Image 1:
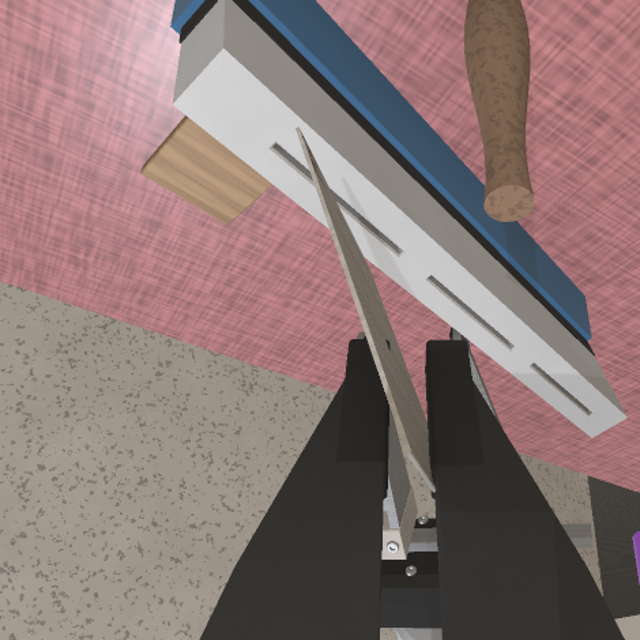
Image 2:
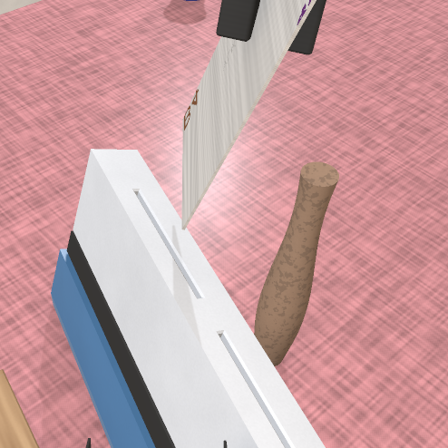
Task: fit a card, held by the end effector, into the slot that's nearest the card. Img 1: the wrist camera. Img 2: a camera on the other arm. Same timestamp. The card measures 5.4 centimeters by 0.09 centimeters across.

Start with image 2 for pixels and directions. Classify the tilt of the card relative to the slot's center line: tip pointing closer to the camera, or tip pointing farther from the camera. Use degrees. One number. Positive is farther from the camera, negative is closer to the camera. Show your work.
If it were straight, the card would be seen about 60° from end-on
It's seen about 52° from end-on
Its tail end leans 60 - 52 = 8° closer to the camera, so its tip points farther from the camera
Answer: 8
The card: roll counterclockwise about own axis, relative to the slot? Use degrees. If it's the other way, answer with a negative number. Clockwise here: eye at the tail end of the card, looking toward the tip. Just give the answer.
-23
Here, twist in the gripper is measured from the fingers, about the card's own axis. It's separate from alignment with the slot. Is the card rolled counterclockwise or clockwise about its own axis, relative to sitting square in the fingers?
Counterclockwise
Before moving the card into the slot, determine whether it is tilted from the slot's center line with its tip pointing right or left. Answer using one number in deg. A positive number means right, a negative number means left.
-6
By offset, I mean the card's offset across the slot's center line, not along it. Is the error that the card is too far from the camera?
Yes
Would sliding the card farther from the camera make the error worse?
Yes
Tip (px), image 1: (337, 207)
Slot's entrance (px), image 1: (344, 205)
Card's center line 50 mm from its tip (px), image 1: (390, 355)
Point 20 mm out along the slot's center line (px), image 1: (352, 245)
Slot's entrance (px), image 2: (166, 239)
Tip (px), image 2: (183, 170)
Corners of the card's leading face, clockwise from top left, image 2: (182, 121), (184, 122), (184, 227), (181, 226)
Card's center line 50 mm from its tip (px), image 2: (252, 36)
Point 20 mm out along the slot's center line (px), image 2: (183, 191)
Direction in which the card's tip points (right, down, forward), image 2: [-0.36, 0.52, 0.78]
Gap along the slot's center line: 19.6 mm
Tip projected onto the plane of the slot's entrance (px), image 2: (166, 217)
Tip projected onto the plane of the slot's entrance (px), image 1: (329, 169)
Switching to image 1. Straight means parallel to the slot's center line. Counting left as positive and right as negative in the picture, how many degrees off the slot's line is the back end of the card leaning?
-6°
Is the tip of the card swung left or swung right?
It's swung left.
